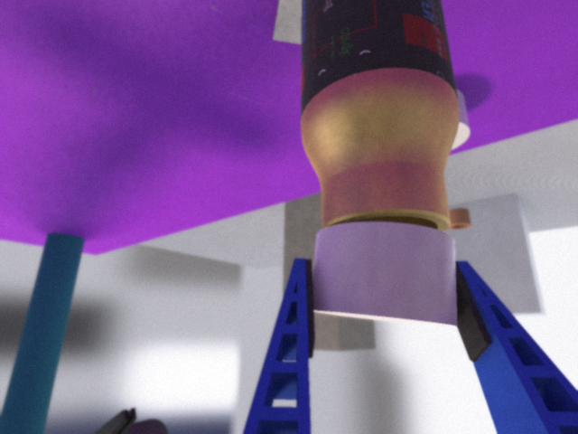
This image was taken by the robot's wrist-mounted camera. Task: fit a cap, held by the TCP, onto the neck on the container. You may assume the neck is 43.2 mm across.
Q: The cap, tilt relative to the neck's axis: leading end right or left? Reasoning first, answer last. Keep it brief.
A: Leading end at (382, 240)
20 mm back along its center line: (380, 297)
If it were straight, that would be at (386, 297)
The difference has a component of 6.0 px left
At about 3.06 px/mm, that's 6.0 / 3.06 = 2.0 mm
Its tail end leans asin(2.0 / 20) = 6° that way, so its leading end points right
=> Right

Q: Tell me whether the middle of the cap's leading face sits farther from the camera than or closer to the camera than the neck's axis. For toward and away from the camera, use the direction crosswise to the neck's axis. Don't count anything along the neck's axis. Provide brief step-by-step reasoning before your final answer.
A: Leading end at (382, 240), neck at (383, 232)
Gap along the axis ≈ 2.4 mm
Pushed straight on, it lands at (381, 233)
Its miss has a component of 1.7 px farther from the camera
Scale that way ≈ 0.75 px/mm
Offset = 1.7 / 0.75 = 2.3 mm
=> Farther

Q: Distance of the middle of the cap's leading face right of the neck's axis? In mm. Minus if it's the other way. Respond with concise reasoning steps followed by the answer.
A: Leading end at (382, 240), neck at (383, 232)
Gap along the axis ≈ 2.4 mm
Pushed straight on, it lands at (381, 233)
Its miss has a component of 2.0 px left
Scale that way ≈ 2.92 px/mm
Offset = 2.0 / 2.92 = 0.7 mm
=> -0.7

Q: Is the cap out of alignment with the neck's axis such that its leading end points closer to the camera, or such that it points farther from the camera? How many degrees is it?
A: 0°

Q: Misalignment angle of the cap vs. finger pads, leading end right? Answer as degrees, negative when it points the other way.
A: 5
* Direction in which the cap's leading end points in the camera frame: [0.11, -0.95, 0.28]
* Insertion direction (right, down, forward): [0.02, -0.95, 0.32]
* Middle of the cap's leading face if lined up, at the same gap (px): (383, 238)
